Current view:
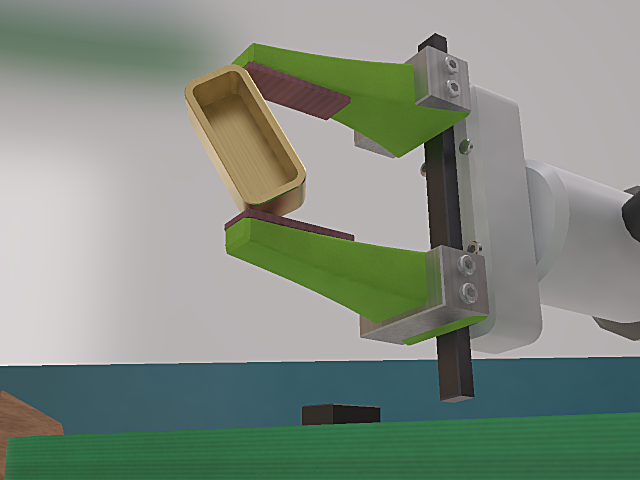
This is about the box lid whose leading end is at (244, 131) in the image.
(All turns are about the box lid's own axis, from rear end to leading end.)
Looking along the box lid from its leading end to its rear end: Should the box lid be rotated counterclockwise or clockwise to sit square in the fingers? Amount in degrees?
clockwise, 28°
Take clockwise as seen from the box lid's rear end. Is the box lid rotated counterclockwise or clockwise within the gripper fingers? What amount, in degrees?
clockwise, 28°
